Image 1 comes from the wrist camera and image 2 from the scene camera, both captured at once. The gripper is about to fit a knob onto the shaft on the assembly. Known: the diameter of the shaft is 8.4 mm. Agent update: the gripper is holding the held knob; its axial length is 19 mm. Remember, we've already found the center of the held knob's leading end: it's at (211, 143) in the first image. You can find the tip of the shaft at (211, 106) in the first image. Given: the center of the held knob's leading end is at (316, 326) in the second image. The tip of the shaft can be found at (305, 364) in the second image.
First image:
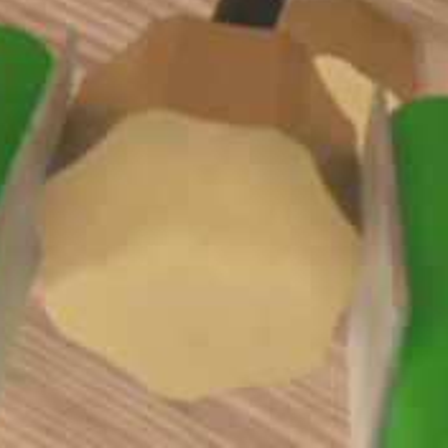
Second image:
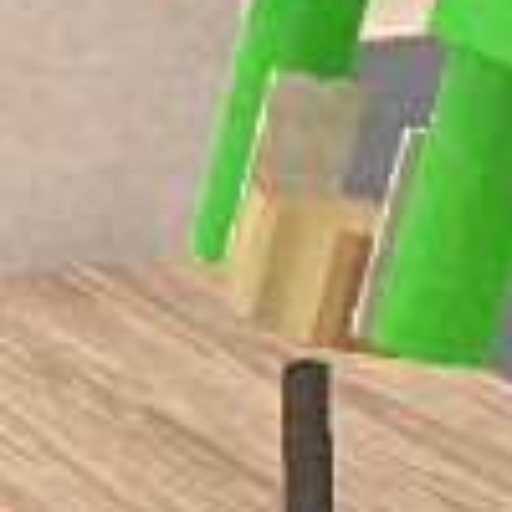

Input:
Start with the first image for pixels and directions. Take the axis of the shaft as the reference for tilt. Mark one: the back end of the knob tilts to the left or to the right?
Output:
right
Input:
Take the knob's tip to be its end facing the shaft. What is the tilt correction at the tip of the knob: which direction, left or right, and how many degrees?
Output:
Right, 7°
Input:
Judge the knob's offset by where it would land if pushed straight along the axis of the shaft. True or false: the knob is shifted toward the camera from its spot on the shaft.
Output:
True
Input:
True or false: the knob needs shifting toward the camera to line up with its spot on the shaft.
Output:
False
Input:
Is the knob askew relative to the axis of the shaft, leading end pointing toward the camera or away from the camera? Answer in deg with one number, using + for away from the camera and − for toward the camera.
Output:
15
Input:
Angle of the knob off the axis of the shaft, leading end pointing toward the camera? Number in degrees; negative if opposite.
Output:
-15
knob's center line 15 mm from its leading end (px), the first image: (198, 230)
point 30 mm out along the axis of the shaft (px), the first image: (127, 325)
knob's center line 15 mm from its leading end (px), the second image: (340, 238)
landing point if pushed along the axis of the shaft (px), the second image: (317, 364)
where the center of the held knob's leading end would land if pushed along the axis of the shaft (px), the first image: (226, 103)
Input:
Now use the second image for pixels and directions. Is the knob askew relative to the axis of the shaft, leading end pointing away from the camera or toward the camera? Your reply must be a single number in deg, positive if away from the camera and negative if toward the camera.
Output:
-1
